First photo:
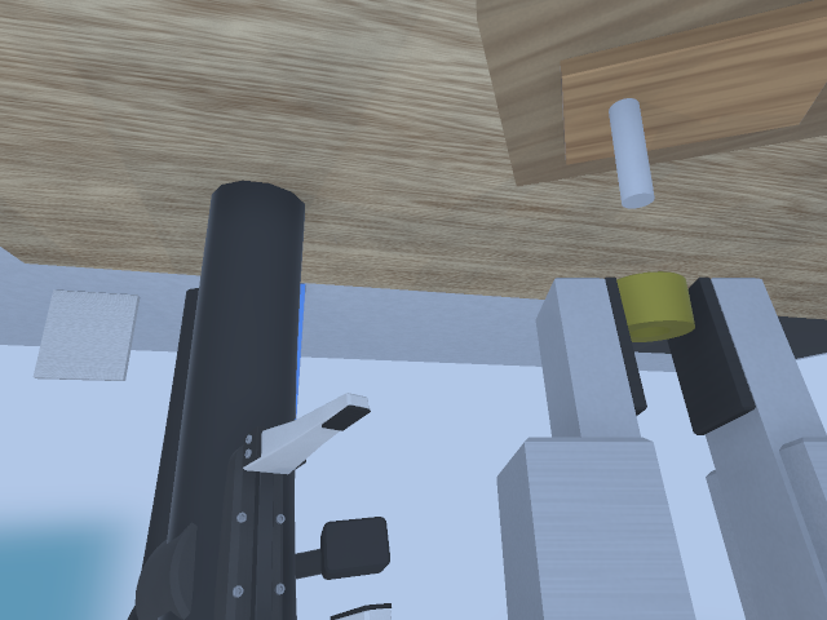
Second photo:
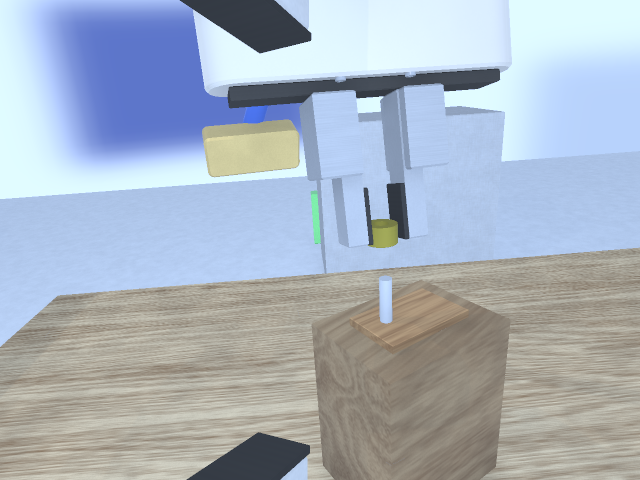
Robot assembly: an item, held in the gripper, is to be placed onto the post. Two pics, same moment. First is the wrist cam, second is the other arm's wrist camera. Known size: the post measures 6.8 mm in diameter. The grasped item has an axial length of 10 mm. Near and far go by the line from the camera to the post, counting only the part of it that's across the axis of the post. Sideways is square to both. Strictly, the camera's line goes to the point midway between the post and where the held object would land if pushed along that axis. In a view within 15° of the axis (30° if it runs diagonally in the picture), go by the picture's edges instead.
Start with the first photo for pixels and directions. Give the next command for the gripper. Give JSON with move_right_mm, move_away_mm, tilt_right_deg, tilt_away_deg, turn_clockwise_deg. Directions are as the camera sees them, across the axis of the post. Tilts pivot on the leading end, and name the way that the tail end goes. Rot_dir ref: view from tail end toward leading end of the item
{"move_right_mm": 1.7, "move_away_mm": 0.9, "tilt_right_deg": -1, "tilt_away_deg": 1, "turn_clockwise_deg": 0}
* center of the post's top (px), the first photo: (638, 201)
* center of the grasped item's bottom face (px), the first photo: (642, 286)
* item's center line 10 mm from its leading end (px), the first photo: (649, 331)
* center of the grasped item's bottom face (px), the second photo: (381, 242)
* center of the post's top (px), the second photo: (385, 278)
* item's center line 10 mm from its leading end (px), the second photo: (381, 224)
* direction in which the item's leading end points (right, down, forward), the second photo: [0.07, 0.95, 0.32]
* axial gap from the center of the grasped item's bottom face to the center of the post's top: 20.5 mm
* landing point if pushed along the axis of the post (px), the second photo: (382, 278)
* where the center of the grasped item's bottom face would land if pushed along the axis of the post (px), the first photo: (629, 201)
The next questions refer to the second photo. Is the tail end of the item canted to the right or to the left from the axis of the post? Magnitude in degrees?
0°
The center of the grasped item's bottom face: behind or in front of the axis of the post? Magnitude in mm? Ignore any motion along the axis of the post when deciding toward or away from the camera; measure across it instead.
in front, 0.7 mm
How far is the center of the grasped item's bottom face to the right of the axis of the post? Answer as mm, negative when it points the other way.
-1.8
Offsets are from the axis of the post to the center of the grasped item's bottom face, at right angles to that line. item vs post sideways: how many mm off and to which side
1.8 mm, left
